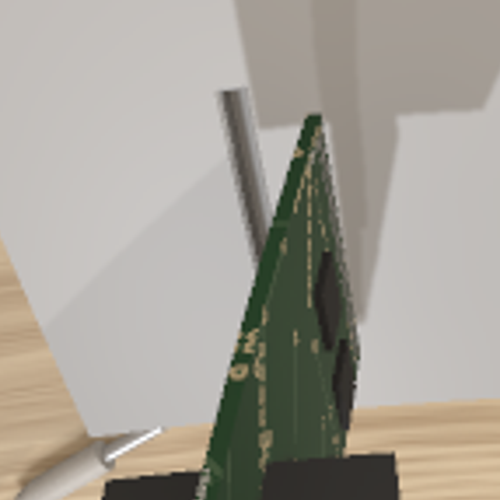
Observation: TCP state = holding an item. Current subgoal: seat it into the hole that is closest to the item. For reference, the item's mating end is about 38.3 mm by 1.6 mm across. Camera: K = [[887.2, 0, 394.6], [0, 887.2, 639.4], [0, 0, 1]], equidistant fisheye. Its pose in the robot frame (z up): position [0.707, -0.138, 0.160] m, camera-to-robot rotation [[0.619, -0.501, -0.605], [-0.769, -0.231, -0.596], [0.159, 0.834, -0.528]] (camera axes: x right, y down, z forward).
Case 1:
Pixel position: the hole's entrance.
[260, 229]

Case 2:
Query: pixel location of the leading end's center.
[336, 244]

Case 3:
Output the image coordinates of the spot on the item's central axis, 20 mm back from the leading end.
[311, 361]

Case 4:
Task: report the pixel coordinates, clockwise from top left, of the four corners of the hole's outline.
[219, 94], [242, 90], [294, 344], [275, 346]

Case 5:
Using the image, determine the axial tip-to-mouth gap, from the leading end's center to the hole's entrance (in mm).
5.3

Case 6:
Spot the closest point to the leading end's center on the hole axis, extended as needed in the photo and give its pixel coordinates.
[256, 251]

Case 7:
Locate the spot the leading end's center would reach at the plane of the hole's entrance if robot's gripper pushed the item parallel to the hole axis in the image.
[337, 222]

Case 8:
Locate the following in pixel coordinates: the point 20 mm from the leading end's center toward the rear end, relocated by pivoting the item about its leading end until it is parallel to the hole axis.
[333, 345]

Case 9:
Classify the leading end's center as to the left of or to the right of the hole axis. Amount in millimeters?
9.6 mm right

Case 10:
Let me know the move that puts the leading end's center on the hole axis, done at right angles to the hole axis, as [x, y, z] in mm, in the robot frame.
[-6.5, 7.3, -1.3]

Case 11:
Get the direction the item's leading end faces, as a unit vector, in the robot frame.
[0.25, -0.12, -0.96]

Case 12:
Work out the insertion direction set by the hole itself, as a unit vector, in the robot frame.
[0.09, -0.09, -0.99]

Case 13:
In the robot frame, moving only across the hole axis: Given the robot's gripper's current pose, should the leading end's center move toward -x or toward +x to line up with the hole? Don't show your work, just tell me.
-x

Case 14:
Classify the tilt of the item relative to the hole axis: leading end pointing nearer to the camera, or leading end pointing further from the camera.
nearer

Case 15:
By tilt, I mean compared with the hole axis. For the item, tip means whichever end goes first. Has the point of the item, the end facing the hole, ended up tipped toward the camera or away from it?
Toward the camera

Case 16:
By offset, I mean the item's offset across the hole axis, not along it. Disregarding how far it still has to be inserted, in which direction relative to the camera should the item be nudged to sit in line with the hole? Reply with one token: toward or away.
away

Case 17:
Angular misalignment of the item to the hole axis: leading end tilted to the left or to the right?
right

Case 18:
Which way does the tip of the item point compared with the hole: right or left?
Right
